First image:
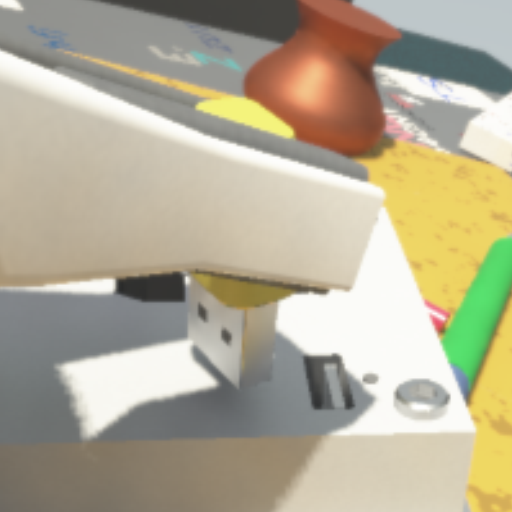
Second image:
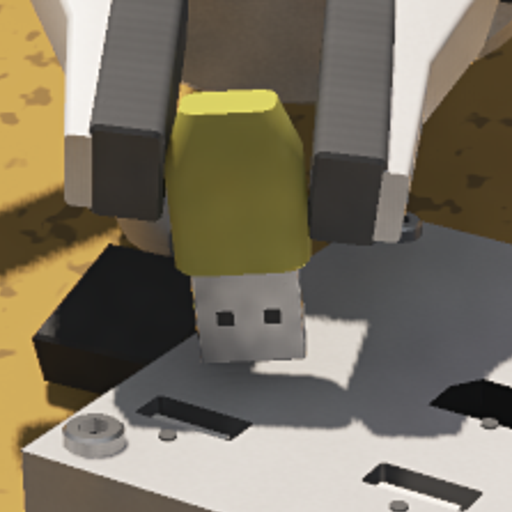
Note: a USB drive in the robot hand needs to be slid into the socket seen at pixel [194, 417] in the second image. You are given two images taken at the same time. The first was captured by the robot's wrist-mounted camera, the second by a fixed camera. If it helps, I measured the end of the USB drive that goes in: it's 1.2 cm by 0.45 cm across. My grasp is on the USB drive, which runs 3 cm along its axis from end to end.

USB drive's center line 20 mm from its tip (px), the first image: (238, 209)
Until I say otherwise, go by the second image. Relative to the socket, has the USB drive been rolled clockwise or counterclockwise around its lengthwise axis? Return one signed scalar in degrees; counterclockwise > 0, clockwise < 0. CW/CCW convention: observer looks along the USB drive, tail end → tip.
29
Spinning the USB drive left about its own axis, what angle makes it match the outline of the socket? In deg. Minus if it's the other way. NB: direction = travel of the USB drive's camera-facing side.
29
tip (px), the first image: (228, 358)
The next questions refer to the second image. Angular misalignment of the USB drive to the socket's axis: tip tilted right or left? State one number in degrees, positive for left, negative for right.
-6
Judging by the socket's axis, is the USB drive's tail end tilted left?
yes
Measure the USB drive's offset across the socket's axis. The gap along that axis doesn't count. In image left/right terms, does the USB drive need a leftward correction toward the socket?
Yes
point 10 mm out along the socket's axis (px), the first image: (332, 309)
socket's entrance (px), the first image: (327, 380)
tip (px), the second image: (254, 354)
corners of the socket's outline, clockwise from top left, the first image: (302, 354), (341, 353), (355, 408), (312, 409)
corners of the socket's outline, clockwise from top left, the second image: (133, 412), (159, 394), (254, 423), (230, 441)
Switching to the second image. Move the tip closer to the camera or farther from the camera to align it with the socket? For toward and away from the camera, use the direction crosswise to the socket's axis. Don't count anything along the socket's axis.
closer
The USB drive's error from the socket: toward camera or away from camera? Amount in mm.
Away from camera, 9.9 mm.
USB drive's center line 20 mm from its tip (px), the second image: (237, 190)
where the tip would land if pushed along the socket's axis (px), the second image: (254, 377)
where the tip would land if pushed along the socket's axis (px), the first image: (228, 380)
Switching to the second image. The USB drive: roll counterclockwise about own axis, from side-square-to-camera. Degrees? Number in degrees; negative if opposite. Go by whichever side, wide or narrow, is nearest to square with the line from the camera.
-5
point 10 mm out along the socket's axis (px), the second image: (193, 336)
